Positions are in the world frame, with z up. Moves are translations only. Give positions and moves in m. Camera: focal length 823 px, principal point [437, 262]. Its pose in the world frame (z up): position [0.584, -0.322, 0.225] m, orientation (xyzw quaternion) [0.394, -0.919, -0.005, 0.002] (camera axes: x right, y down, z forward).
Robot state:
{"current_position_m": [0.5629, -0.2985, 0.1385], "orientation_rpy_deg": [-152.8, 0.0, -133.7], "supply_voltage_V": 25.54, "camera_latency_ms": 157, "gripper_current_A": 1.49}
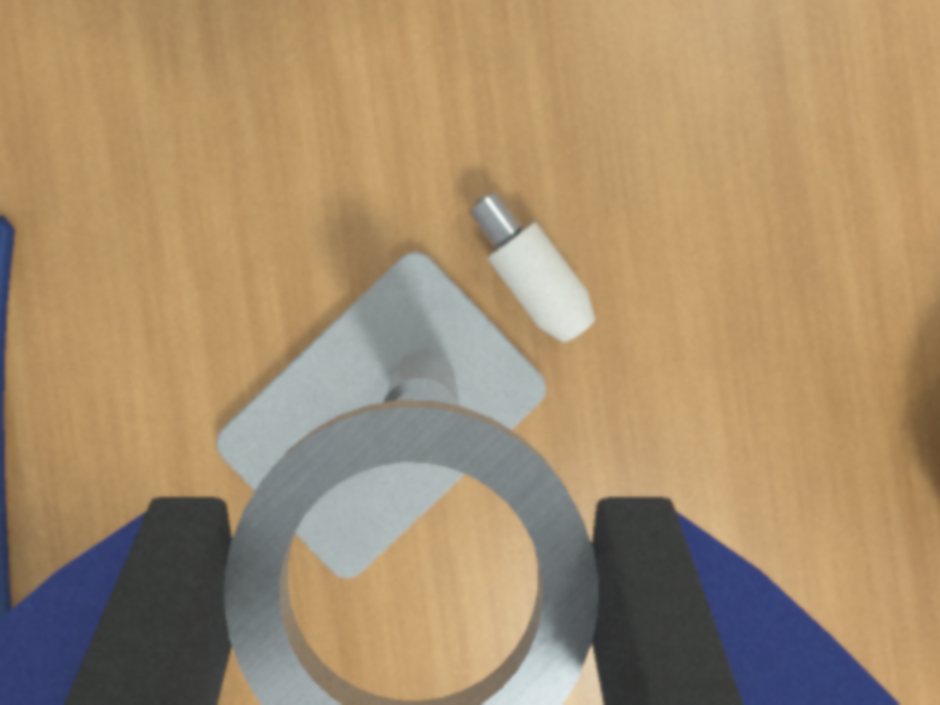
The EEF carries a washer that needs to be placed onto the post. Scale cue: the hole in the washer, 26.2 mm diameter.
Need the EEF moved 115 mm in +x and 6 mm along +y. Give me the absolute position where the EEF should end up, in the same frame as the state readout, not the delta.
[0.6779, -0.2925, 0.1385]
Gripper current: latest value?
1.49 A
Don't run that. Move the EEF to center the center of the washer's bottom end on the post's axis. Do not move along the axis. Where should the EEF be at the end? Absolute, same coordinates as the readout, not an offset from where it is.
[0.5635, -0.2978, 0.1385]
